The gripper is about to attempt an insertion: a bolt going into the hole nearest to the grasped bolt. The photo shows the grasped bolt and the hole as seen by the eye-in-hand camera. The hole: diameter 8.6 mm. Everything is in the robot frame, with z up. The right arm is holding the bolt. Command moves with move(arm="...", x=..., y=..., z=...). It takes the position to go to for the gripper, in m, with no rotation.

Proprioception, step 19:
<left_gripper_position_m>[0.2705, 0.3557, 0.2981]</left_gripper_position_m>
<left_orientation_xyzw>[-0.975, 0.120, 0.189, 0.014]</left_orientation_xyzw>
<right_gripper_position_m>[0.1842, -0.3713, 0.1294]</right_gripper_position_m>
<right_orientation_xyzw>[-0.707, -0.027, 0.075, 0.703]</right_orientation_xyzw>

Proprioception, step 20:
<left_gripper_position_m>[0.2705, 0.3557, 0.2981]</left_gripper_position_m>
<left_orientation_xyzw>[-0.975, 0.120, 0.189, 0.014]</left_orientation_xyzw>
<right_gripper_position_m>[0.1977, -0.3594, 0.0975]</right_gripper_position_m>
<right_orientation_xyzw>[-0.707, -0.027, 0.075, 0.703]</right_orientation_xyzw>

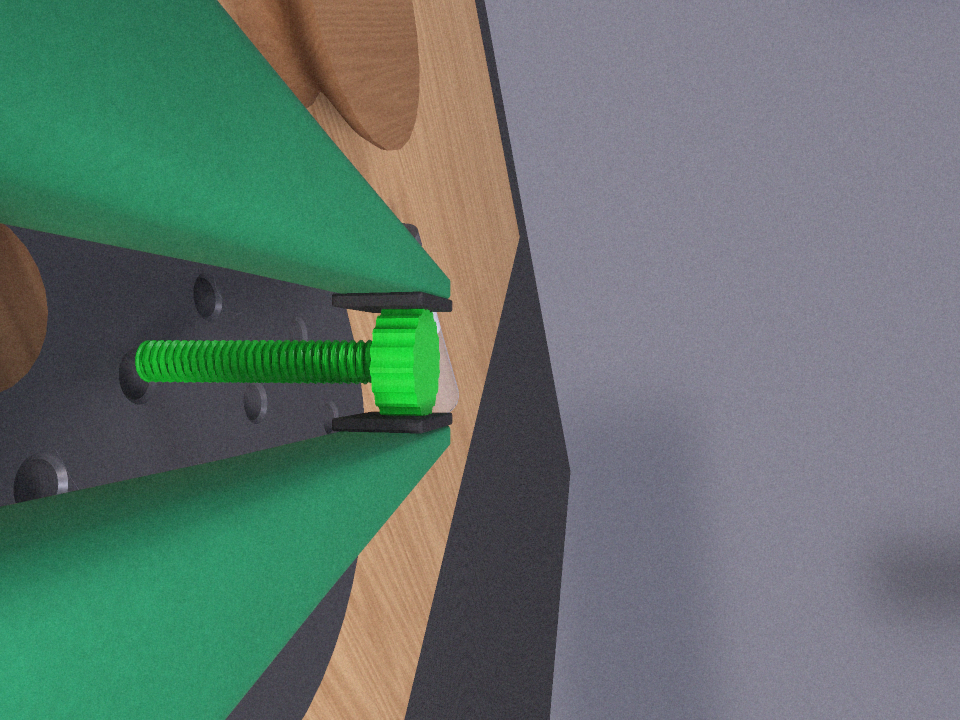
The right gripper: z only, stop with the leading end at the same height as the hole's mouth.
move(arm="right", x=0.1977, y=-0.3594, z=0.0950)
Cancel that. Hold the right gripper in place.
move(arm="right", x=0.1977, y=-0.3594, z=0.0975)
